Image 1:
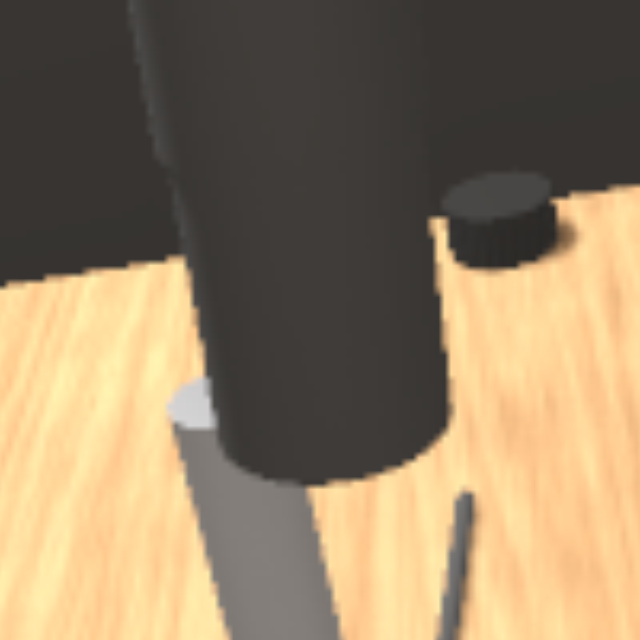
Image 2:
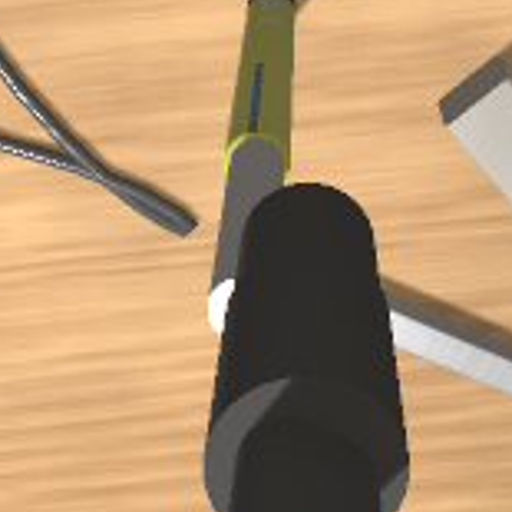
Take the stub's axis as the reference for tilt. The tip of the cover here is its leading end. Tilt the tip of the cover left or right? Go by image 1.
Right

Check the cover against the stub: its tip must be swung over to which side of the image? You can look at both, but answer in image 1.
Right

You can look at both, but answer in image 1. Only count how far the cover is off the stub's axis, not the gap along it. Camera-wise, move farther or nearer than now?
Farther

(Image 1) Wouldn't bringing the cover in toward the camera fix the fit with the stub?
No

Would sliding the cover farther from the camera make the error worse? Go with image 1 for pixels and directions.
No

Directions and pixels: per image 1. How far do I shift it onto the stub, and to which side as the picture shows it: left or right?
8 mm to the left

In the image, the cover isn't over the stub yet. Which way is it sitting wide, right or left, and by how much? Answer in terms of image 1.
Right, 8 mm

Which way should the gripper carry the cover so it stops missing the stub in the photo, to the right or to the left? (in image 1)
It should carry it to the left.
